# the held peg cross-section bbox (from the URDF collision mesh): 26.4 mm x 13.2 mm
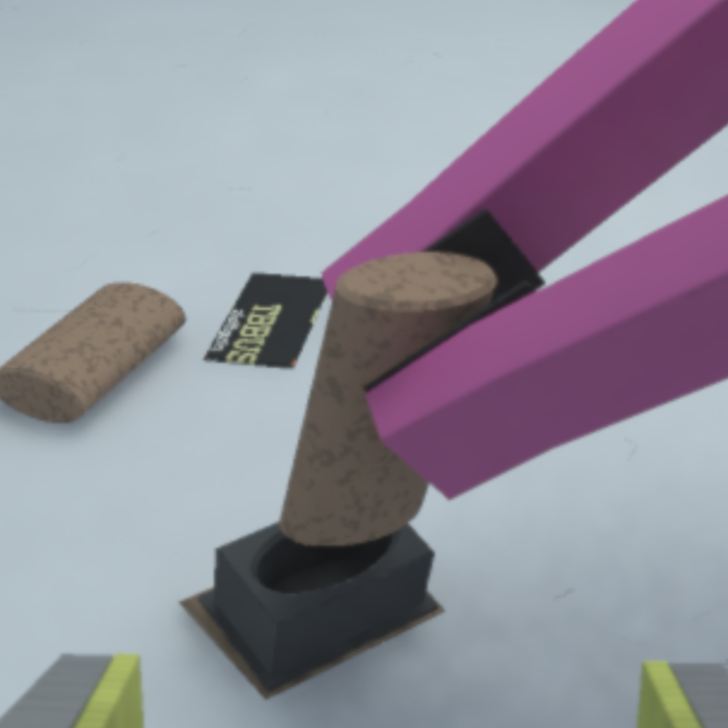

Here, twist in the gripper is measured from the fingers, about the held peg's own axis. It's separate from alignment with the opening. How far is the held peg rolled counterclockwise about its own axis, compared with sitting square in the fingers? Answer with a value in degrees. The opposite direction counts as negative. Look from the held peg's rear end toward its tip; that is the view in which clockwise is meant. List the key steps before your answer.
Across its tip, its midline runs from (287, 534) to (411, 498)
Square in the fingers, that would run from (278, 517) to (421, 513)
So it's rolled about 18° counterclockwise
Final answer: 18
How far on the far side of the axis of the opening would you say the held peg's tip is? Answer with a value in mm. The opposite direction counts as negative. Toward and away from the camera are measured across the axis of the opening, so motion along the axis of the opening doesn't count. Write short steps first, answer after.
Tip at (351, 515), opening at (326, 549)
Gap along the axis ≈ 14.6 mm
Pushed straight in, it lands at (342, 575)
Its miss has a component of 23.6 px towards the camera
Scale that way ≈ 4.47 px/mm
Offset = 23.6 / 4.47 = 5.3 mm
Final answer: -5.3
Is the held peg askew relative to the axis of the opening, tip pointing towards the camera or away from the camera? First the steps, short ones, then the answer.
If it were straight, the held peg would be seen about 43° from end-on
It's seen about 49° from end-on
Its rear end leans 49 - 43 = 6° away from the camera, so its tip points towards the camera
Final answer: towards
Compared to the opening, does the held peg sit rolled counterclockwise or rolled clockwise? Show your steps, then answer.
Across its tip, its midline runs from (287, 534) to (411, 498)
Matched to the opening, that would run from (289, 536) to (409, 496)
So it's rolled about 2° clockwise
Final answer: clockwise
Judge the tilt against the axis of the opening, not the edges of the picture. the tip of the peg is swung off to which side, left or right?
left
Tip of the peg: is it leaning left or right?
Left.
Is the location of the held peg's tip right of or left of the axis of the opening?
right
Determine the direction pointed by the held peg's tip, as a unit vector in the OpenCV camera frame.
[-0.22, 0.72, 0.66]
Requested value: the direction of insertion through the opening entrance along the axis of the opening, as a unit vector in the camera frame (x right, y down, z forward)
[-0.12, 0.66, 0.74]
